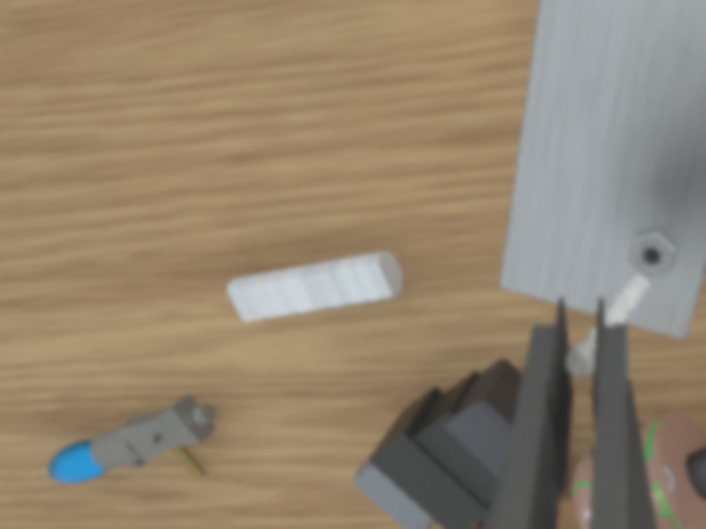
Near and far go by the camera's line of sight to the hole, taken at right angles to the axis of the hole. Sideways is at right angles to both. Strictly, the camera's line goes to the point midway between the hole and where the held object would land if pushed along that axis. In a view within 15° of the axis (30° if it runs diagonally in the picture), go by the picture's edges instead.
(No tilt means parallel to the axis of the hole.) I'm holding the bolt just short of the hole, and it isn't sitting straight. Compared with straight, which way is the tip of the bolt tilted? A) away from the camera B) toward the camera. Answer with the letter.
B
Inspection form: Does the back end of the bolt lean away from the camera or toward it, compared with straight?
The back end leans 6° away from the camera.
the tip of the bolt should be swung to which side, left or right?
left
